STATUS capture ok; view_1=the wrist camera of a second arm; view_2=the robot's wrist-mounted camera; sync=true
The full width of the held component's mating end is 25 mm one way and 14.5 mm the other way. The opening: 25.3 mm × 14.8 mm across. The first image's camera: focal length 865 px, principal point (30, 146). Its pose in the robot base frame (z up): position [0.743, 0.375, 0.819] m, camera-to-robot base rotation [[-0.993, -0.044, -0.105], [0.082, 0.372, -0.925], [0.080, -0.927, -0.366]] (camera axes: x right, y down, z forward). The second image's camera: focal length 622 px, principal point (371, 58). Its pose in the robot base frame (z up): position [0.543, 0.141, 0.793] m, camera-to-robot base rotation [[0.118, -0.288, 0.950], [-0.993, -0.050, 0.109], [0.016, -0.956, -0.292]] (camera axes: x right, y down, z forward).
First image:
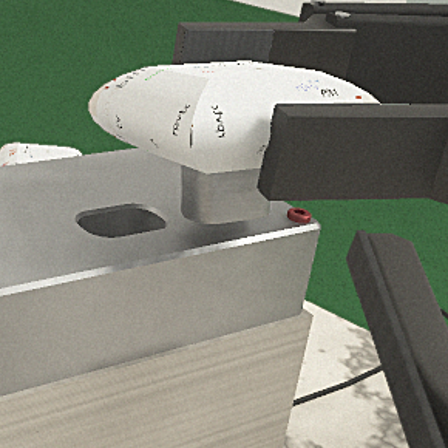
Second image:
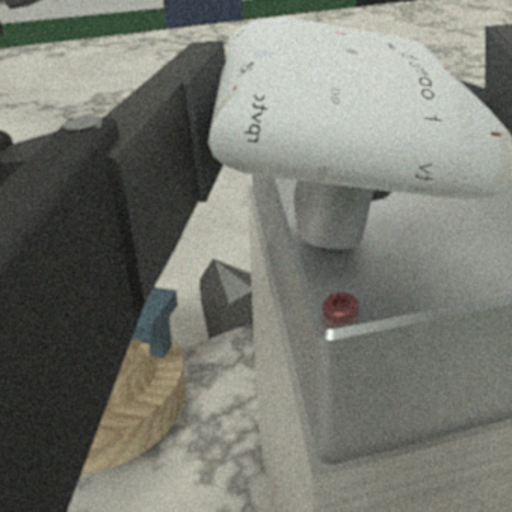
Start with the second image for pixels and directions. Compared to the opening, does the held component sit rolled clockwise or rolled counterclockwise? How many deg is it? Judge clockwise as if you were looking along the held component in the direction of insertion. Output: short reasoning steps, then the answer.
Across its tip, its midline runs from (295, 215) to (355, 222)
Matched to the opening, that would run from (295, 217) to (354, 220)
So it's rolled about 7° clockwise
Answer: 7 deg clockwise
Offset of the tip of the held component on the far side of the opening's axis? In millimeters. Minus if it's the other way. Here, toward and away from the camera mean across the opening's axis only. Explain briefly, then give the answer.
The second image: tip at (325, 218), opening at (354, 176)
The first image: tip at (225, 214), opening at (123, 219)
Let g be the gap along the axis, d the offset away from the second image's camera, and s the offset to the right in the second image
s ≈ -6.9 mm
In the second image it looks -9.3 mm out along the axis: 0.89 g + 0.46 d + 0.01 s = -9.3
In the first image it looks 27.8 mm across the axis (right is positive): -0.92 d - 0.39 s = 27.8
Solving: g = 3.7 mm, d = -27.3 mm
Answer: -27.3
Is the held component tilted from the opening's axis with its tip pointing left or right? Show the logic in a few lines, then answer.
Tip at (325, 218)
30 mm back along its center line: (352, 92)
If it were straight, that would be at (325, 92)
The difference has a component of 27.9 px right
At about 4.75 px/mm, that's 27.9 / 4.75 = 5.9 mm
Its top leans asin(5.9 / 30) = 11° that way, so its tip points left
Answer: Left
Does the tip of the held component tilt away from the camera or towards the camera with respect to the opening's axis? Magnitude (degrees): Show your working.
If it were straight, the held component would be seen about 59° from end-on
It's seen about 62° from end-on
Its top leans 62 - 59 = 3° away from the camera, so its tip points towards the camera
Answer: 3 deg towards
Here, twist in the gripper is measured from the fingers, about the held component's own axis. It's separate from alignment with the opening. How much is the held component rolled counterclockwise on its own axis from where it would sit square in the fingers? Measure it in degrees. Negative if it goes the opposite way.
9
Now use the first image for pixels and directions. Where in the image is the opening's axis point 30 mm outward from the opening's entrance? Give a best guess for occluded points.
(136, 118)
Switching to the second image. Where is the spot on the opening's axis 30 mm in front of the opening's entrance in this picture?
(355, 70)
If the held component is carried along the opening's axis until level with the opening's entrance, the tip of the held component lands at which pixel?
(325, 234)
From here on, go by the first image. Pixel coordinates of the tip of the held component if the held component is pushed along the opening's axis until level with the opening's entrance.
(223, 227)
